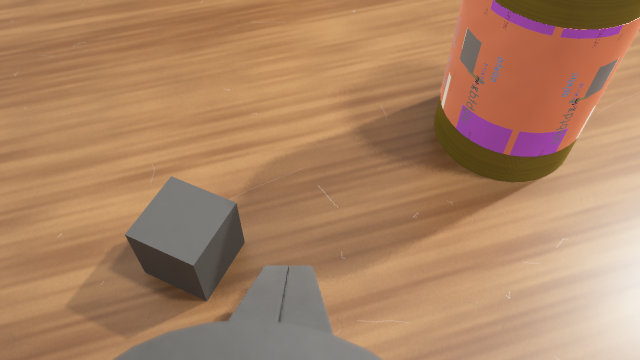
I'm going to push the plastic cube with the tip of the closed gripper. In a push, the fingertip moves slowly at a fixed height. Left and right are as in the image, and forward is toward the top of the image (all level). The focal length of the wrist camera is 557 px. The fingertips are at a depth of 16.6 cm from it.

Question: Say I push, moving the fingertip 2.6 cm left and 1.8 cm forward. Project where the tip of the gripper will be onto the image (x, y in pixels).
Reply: [209, 219]

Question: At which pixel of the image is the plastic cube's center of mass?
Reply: [189, 238]

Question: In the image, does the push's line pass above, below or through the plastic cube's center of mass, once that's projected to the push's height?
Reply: Above it

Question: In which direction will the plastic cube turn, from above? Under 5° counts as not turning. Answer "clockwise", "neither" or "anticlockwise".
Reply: anticlockwise
